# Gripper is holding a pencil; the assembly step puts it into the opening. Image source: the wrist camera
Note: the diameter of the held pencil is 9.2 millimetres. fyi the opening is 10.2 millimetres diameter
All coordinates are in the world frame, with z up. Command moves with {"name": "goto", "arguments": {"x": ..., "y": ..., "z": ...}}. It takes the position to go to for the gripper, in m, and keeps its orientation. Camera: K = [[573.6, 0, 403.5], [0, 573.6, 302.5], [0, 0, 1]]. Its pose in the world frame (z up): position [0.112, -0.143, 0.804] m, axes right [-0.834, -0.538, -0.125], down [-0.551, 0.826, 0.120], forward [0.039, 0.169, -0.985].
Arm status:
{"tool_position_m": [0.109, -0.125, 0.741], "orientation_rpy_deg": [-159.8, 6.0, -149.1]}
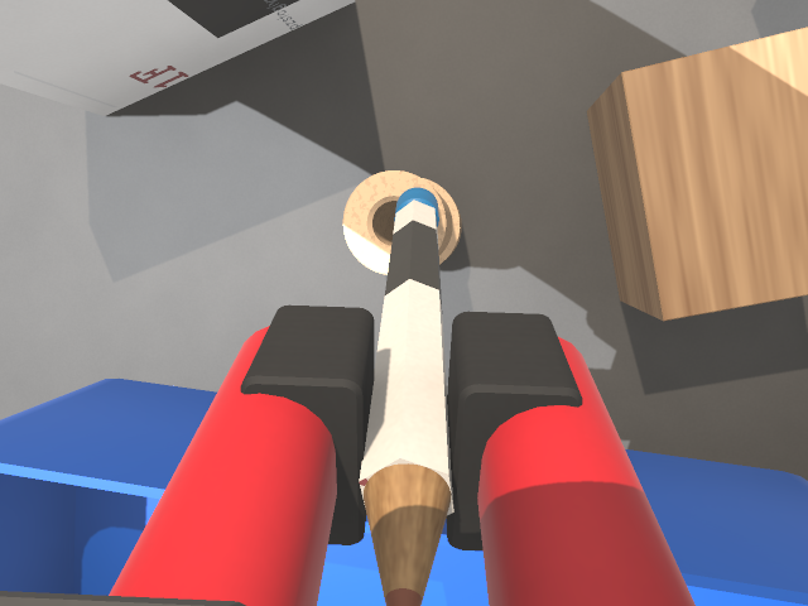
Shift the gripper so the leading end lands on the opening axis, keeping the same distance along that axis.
{"name": "goto", "arguments": {"x": 0.112, "y": -0.119, "z": 0.741}}
